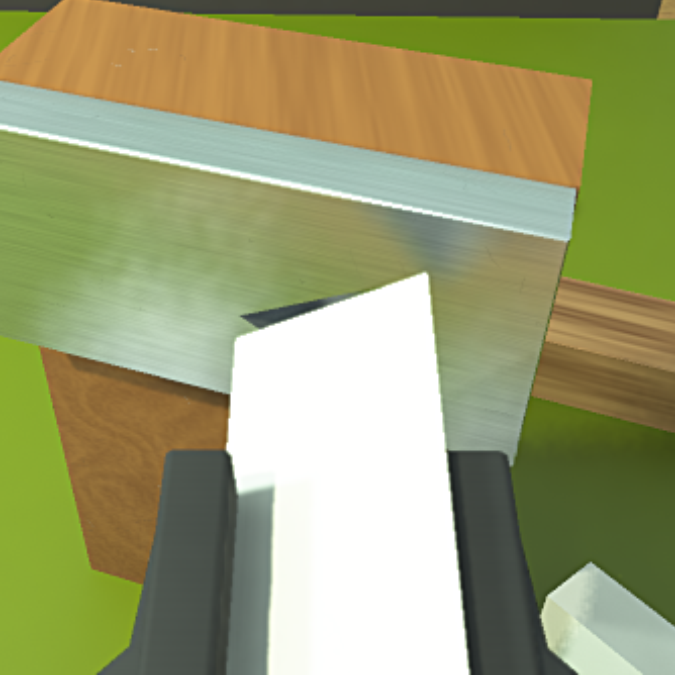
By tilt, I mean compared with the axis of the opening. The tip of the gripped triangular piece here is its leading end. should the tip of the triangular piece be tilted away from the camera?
yes
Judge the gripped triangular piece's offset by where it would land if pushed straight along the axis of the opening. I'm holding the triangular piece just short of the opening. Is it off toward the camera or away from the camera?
It's off toward the camera.
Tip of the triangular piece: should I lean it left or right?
Right.
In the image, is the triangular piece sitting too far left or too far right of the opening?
Right
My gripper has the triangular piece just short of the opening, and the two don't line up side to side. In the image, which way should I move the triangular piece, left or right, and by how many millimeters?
Left, 1.5 mm
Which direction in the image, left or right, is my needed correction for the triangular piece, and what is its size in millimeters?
Left, 1.5 mm
